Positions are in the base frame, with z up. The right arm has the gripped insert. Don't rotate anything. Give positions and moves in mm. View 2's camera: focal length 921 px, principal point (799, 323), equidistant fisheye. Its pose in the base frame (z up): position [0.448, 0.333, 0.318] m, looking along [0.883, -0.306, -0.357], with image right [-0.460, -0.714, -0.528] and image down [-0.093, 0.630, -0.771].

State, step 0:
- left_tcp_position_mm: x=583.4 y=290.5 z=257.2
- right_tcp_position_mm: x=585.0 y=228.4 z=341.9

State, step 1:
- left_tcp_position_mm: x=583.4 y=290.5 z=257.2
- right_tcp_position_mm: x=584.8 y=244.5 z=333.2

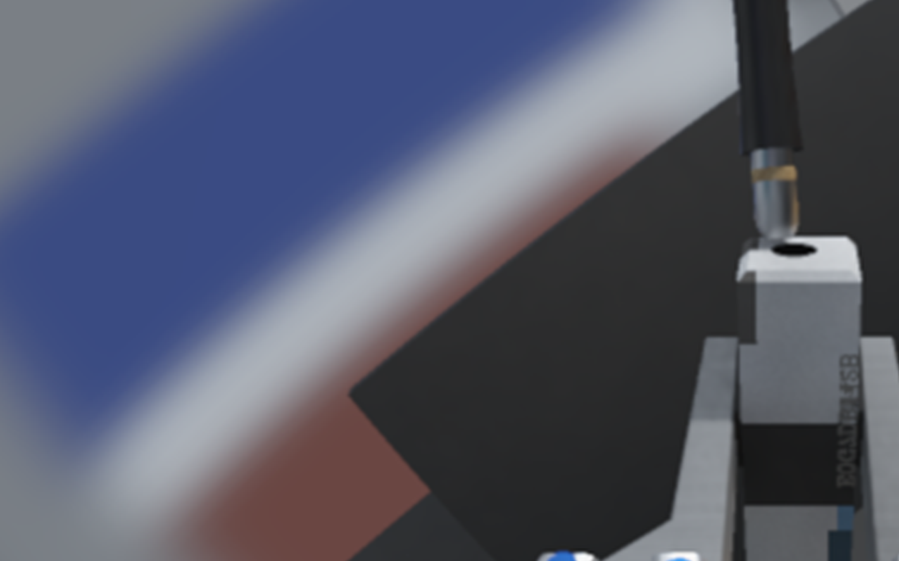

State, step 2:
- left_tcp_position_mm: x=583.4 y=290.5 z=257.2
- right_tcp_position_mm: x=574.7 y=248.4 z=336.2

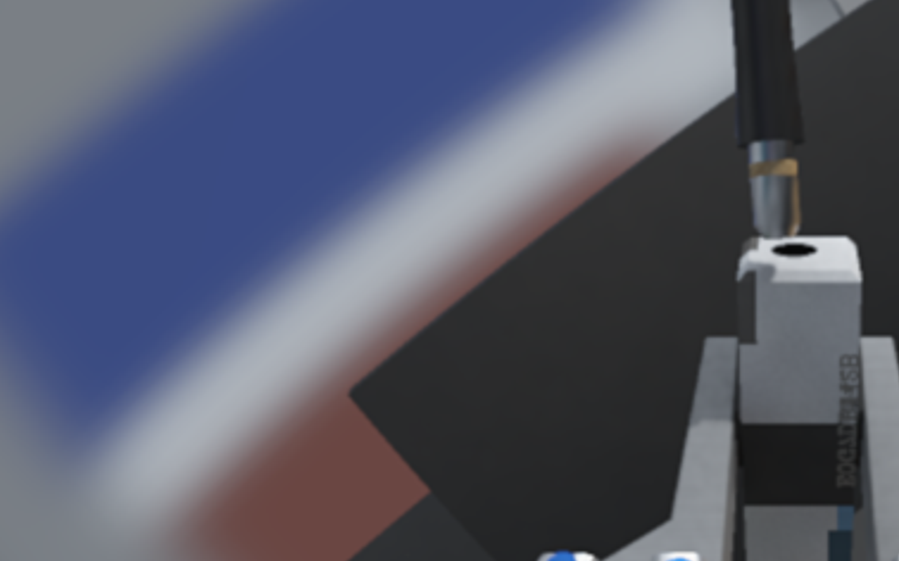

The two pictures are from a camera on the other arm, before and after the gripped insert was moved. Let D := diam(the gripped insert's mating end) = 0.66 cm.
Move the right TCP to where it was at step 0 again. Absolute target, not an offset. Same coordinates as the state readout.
x=585.0 y=228.4 z=341.9
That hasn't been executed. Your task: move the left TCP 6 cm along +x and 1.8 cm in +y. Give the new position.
x=643.4 y=308.5 z=257.2
